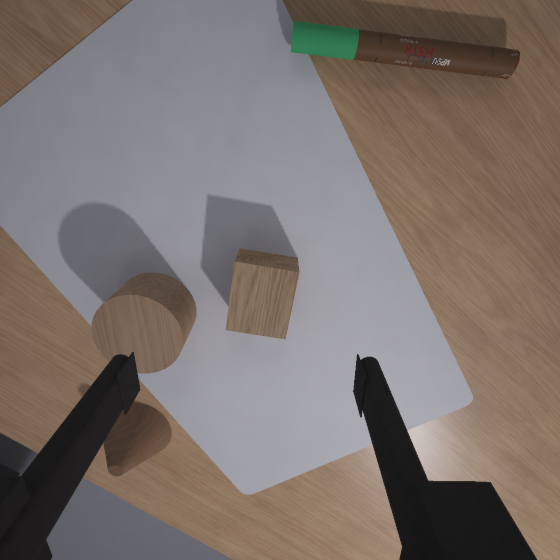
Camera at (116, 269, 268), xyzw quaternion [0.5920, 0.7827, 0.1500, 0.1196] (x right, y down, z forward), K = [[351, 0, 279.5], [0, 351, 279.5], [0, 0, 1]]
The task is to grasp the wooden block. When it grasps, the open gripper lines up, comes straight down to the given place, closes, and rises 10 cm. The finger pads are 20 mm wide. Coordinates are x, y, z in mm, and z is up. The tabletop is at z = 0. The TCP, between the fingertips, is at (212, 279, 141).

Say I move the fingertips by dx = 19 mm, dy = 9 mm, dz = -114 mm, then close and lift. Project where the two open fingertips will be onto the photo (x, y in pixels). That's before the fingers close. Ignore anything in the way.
(203, 300) and (328, 301)

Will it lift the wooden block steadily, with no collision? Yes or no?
Yes
